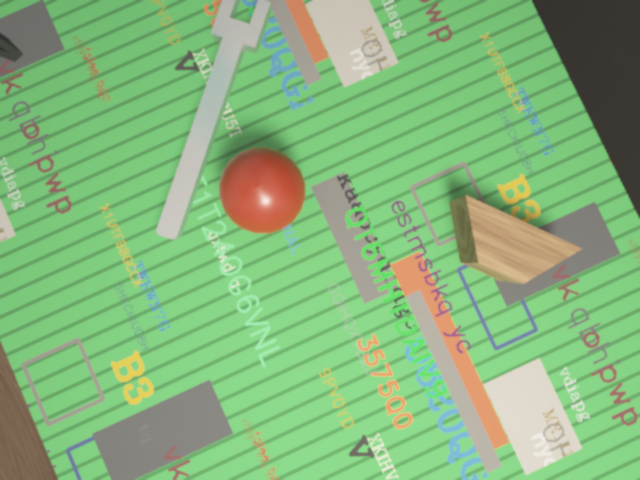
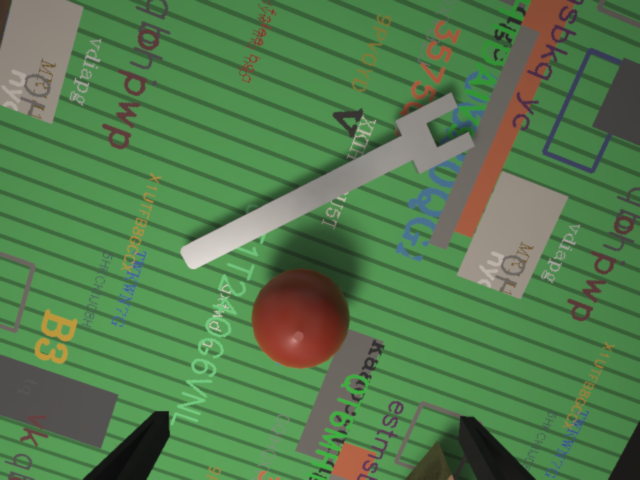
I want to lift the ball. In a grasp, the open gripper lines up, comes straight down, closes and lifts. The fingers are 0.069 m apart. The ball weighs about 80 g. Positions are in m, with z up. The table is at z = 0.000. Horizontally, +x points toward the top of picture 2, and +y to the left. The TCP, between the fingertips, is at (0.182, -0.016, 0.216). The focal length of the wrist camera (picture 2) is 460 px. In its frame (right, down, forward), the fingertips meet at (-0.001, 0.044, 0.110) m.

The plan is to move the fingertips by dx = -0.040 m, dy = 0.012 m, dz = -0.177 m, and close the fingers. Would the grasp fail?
No.
